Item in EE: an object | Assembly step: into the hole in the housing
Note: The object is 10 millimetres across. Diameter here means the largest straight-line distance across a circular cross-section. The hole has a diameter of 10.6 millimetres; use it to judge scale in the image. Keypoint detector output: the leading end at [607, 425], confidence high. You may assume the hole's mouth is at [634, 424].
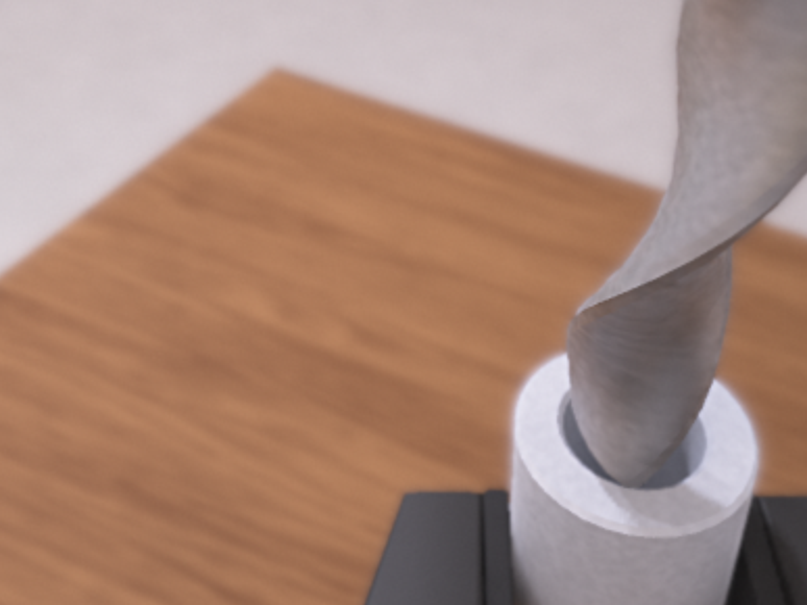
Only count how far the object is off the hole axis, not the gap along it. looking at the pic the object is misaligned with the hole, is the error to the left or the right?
to the left

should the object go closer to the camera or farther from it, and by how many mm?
farther from the camera, 3 mm

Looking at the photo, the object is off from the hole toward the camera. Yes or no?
Yes

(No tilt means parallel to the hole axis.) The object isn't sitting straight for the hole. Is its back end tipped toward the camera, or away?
Toward

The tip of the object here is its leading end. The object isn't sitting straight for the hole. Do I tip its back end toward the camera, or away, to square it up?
Away

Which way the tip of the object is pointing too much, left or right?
It points too much to the left.

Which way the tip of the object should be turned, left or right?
It should be turned to the right.
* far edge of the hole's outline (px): [640, 374]
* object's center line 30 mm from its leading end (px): [765, 58]
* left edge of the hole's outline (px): [564, 409]
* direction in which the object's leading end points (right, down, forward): [-0.17, 0.81, 0.56]
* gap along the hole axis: 2 mm
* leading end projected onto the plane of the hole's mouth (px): [605, 445]
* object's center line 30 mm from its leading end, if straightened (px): [656, 27]
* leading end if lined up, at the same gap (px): [637, 403]
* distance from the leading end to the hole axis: 3 mm
